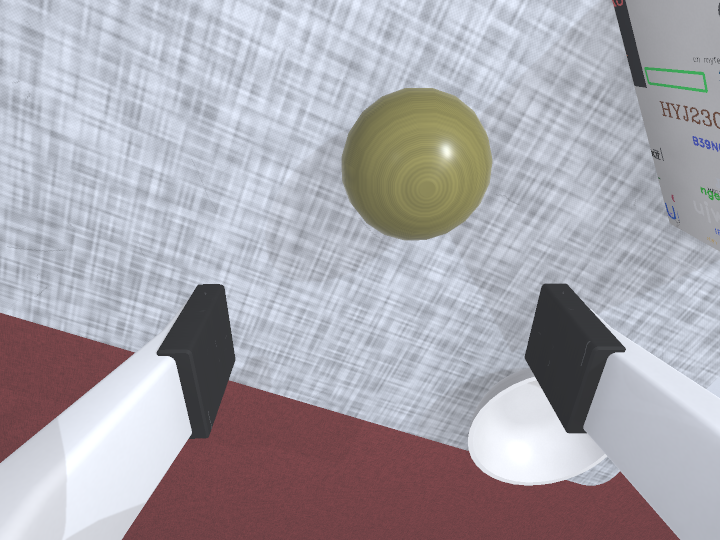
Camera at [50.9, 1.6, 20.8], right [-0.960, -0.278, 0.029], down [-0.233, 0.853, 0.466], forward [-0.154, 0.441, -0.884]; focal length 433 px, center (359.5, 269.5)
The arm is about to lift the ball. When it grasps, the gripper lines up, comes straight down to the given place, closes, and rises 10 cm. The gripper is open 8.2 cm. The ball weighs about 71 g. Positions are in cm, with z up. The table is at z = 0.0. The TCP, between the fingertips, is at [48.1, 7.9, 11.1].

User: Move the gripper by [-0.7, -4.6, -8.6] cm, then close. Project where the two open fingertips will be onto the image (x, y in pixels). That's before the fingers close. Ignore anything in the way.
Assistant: [314, 111] and [517, 113]

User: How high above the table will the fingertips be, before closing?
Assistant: 2.6 cm

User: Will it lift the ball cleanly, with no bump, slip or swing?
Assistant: Yes.
